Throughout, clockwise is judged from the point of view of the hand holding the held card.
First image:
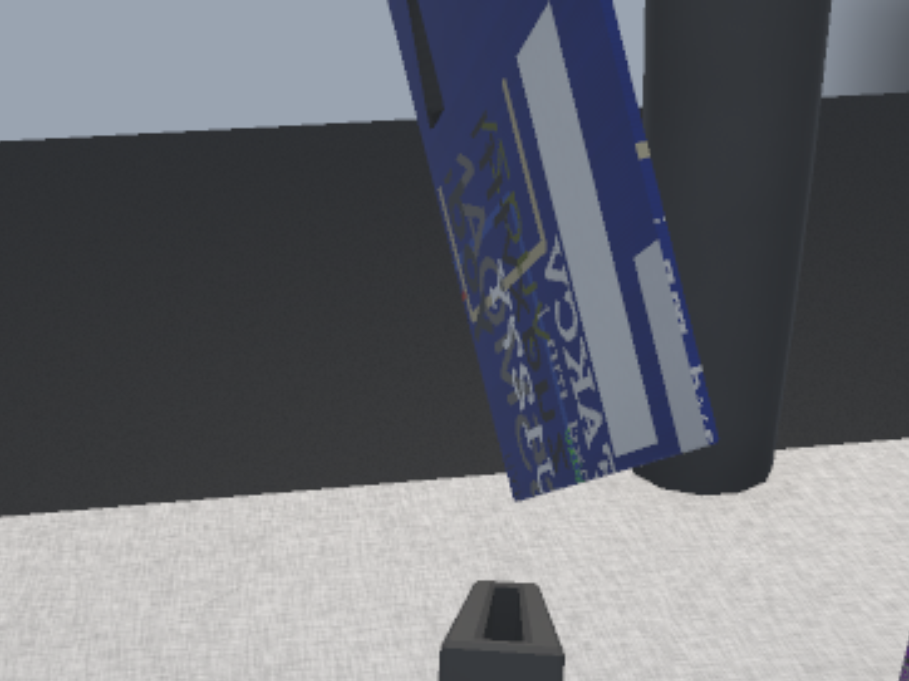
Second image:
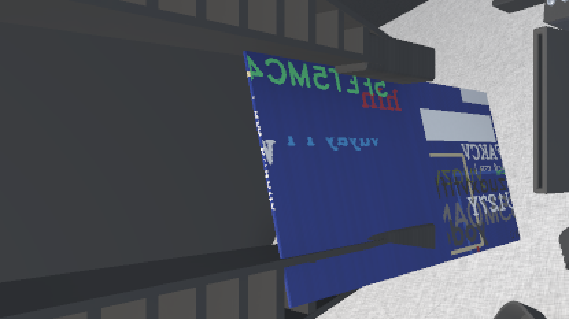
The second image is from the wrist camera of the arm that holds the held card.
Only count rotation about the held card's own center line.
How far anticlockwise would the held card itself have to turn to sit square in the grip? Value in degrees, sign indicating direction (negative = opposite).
-16
